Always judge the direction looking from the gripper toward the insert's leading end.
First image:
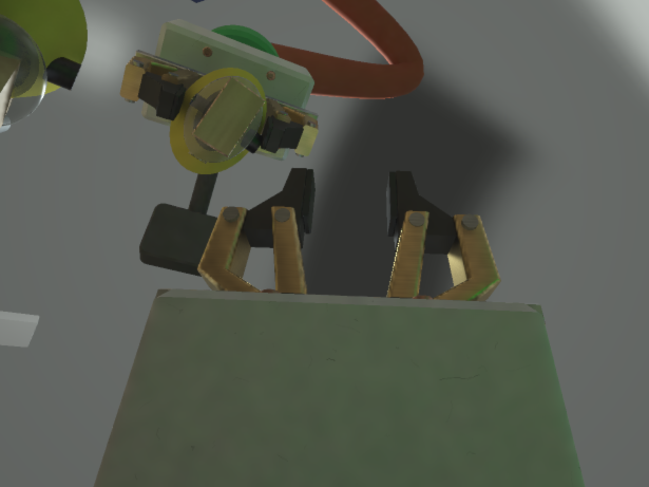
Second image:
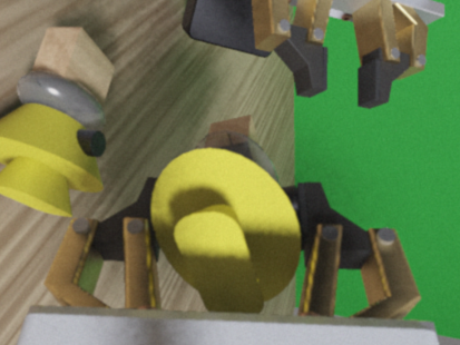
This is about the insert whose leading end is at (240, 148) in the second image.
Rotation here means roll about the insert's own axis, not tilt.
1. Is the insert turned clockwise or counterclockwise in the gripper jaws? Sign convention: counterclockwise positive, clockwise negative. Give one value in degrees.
+16.5

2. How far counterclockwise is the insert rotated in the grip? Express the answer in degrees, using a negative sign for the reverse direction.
+16.5

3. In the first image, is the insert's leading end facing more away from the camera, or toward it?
Toward
